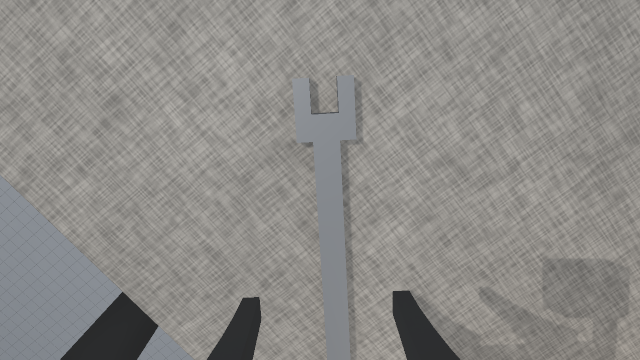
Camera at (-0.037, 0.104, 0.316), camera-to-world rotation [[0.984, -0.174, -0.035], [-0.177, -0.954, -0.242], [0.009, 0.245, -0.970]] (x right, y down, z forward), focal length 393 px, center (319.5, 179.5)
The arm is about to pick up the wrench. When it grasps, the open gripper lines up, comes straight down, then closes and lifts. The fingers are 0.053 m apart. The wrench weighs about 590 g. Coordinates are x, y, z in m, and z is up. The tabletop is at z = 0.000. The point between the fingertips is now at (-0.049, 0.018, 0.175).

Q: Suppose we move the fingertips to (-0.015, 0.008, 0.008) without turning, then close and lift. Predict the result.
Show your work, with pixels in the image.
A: Open fingertips: (332, 197) and (397, 194)
Their height above the table: 0.008 m
Way in: a finger hits the wrench at (326, 204).
Answer: A finger hits the wrench on the way in.

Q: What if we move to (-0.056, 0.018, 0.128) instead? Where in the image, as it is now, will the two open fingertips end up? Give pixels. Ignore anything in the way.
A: (259, 258) and (361, 253)

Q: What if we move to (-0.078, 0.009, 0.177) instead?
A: (194, 341) and (325, 336)

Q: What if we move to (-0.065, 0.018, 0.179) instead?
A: (217, 319) and (352, 313)

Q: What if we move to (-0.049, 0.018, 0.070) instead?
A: (282, 218) and (362, 214)

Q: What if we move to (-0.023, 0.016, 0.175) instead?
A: (324, 300) and (456, 294)

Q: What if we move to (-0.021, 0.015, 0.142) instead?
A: (328, 266) and (438, 261)

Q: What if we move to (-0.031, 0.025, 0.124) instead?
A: (304, 235) and (406, 231)
